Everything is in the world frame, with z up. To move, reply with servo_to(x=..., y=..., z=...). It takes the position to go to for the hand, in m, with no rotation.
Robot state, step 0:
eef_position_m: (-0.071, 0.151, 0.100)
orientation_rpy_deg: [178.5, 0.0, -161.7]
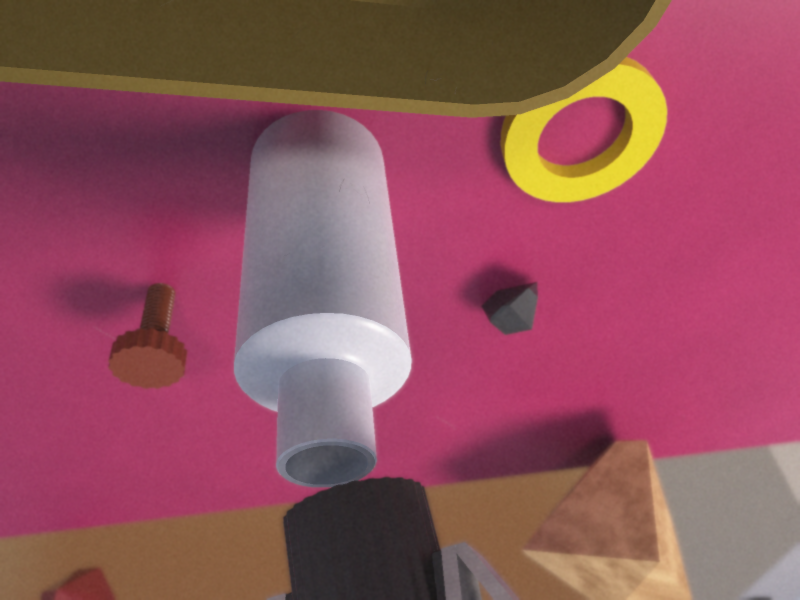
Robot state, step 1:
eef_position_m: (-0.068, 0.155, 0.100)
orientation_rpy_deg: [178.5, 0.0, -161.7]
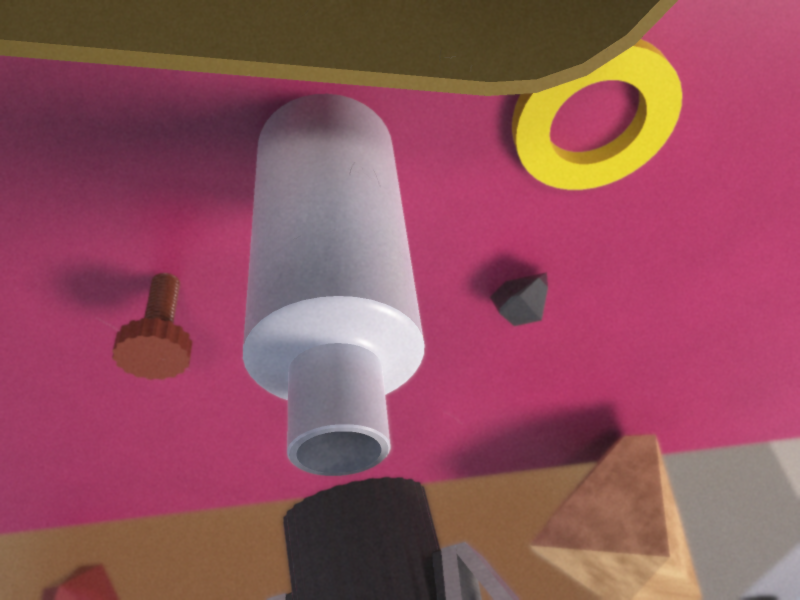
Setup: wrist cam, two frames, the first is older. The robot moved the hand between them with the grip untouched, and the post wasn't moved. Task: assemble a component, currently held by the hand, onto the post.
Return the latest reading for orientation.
[178.5, 0.0, -161.7]
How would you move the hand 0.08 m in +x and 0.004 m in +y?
servo_to(x=0.012, y=0.159, z=0.100)
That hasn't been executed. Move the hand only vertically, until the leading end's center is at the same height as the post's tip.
servo_to(x=-0.068, y=0.155, z=0.092)
